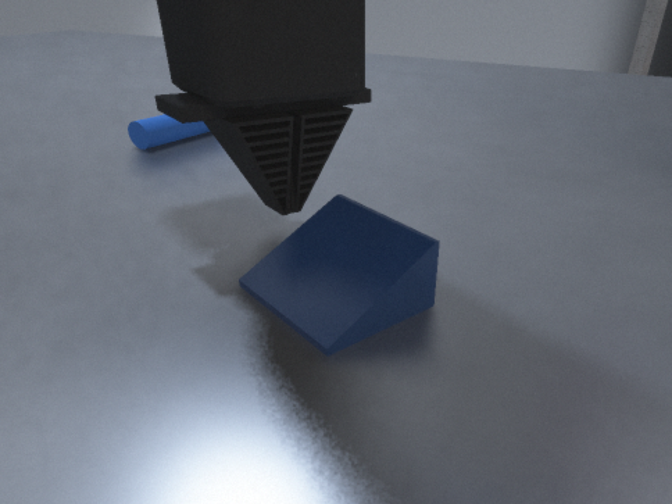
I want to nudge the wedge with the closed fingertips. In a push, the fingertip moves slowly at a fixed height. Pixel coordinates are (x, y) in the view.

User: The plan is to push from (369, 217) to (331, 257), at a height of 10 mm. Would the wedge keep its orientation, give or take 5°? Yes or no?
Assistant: No
